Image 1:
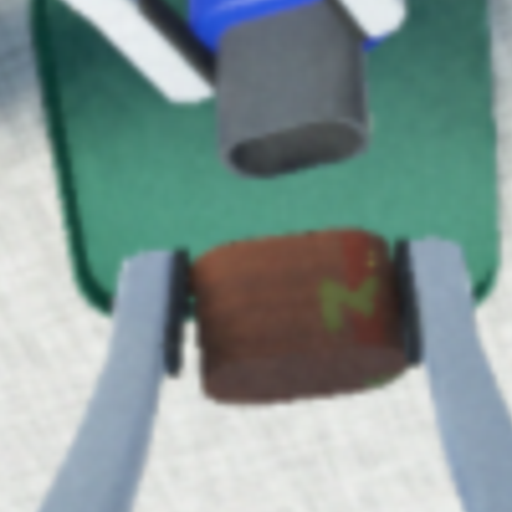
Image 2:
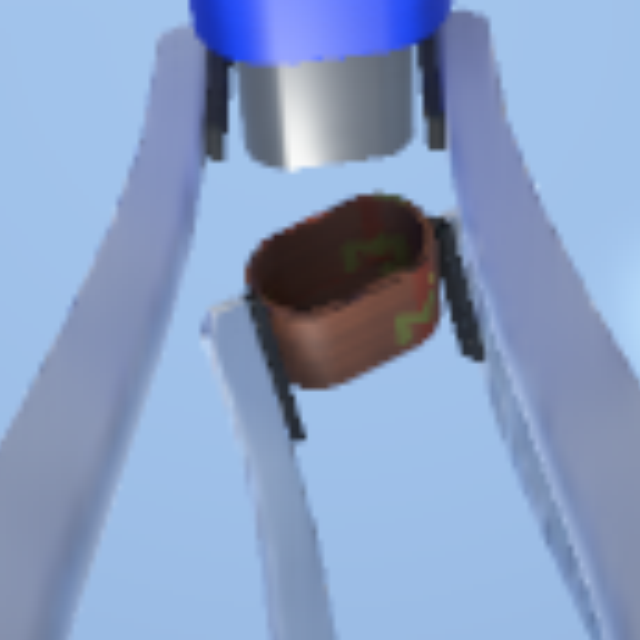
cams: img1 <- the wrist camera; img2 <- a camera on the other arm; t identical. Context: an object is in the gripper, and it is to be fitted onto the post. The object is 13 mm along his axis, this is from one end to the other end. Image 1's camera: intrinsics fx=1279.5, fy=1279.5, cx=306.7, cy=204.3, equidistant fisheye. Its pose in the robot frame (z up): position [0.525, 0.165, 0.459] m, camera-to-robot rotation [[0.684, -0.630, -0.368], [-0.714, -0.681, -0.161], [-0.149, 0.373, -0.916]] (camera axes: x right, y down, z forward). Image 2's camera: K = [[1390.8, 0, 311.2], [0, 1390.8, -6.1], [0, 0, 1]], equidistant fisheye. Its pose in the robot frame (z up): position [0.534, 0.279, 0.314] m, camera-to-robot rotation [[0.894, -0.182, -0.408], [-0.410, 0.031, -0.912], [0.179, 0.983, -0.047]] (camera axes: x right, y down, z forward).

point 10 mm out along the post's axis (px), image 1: (298, 226)
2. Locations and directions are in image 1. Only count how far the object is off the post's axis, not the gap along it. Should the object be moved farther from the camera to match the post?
Yes
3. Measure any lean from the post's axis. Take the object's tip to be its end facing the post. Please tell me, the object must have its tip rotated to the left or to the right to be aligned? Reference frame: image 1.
To the right.
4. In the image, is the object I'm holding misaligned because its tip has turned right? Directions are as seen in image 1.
No
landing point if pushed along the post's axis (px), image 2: (333, 149)
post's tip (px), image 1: (294, 149)
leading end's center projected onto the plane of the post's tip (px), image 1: (285, 137)
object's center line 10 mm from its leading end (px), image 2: (349, 308)
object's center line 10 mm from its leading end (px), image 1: (301, 347)
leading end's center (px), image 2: (339, 253)
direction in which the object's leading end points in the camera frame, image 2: [-0.12, -0.77, -0.62]
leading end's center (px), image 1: (290, 262)
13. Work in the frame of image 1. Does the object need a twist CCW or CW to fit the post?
It needs a 20.2° twist CCW.
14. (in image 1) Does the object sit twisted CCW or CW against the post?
It sits twisted 20.2° CW.
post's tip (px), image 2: (329, 130)
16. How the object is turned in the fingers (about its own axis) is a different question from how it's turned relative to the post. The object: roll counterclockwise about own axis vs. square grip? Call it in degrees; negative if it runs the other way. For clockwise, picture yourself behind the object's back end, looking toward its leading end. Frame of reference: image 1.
0.0
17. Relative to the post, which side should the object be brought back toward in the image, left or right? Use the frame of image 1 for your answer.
Right
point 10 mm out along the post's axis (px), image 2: (333, 197)
